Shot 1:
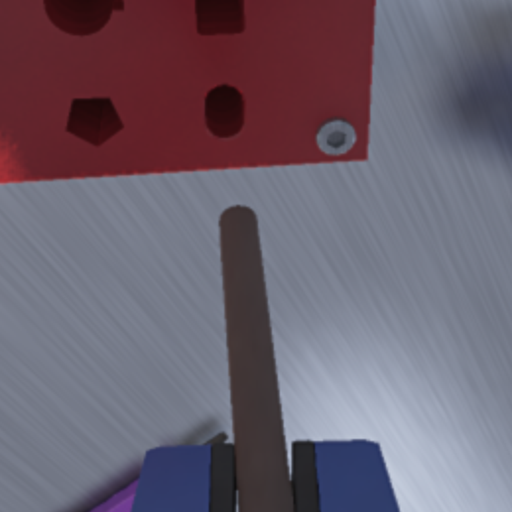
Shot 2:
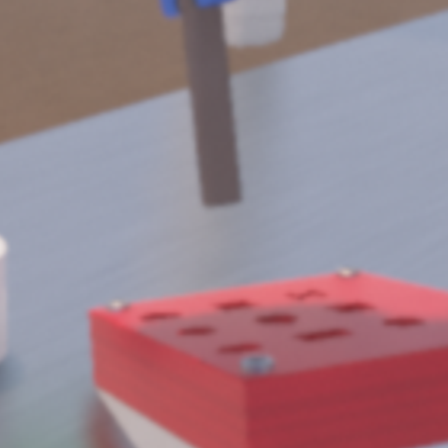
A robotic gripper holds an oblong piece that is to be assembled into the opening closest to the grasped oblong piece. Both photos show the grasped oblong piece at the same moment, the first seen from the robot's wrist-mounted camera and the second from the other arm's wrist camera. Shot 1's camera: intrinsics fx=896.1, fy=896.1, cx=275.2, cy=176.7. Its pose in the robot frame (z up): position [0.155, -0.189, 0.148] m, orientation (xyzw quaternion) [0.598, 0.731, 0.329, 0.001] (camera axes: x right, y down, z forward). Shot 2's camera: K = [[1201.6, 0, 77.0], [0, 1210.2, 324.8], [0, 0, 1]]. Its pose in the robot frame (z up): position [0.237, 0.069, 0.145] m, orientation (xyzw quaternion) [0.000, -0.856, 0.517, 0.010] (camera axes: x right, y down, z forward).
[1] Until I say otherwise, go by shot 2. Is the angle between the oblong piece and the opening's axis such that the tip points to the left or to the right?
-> right
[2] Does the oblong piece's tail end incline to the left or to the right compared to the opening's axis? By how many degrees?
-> 3 degrees left
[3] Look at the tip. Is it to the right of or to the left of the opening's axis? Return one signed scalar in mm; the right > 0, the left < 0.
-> -1.7
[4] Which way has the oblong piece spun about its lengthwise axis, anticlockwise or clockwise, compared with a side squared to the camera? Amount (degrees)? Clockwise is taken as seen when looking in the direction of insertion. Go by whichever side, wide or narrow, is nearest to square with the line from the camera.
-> Unclear from this view: somewhere between 18 degrees anticlockwise and 54 degrees anticlockwise. A closer look or another angle would help.
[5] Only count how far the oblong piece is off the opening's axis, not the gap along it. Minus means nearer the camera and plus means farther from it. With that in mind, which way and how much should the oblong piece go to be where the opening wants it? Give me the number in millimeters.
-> +0.9 mm
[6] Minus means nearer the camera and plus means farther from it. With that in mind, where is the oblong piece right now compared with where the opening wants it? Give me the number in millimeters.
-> -0.9 mm
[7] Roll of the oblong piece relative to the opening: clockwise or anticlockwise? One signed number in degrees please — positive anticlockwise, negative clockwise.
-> -1
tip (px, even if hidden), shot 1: [238, 227]
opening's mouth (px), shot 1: [224, 112]
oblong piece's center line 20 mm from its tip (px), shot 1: [249, 342]
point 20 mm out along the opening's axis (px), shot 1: [233, 183]
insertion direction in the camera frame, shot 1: [-0.10, -0.52, 0.85]
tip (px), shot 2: [222, 204]
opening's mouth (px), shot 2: [239, 348]
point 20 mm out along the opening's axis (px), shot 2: [233, 243]
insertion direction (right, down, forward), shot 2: [0.08, 0.98, 0.20]
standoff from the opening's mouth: 27.5 mm
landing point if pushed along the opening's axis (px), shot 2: [230, 349]
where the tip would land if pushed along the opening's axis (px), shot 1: [225, 123]
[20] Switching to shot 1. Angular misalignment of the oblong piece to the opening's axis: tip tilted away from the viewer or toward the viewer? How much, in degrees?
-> 3 degrees toward
